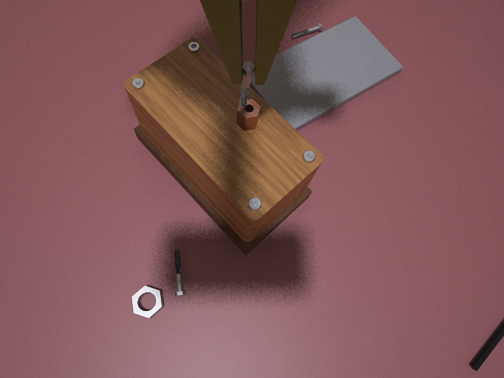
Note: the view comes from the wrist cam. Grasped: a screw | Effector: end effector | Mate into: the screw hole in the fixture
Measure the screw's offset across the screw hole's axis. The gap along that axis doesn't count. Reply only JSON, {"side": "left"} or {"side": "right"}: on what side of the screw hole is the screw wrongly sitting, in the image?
{"side": "left"}
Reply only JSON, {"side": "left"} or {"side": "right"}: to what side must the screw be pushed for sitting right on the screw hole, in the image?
{"side": "right"}
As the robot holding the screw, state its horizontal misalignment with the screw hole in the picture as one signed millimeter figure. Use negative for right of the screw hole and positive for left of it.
+3 mm
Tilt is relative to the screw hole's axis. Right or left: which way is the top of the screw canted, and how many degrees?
Right, 2 degrees
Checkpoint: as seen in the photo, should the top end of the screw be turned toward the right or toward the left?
left
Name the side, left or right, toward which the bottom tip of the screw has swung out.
left
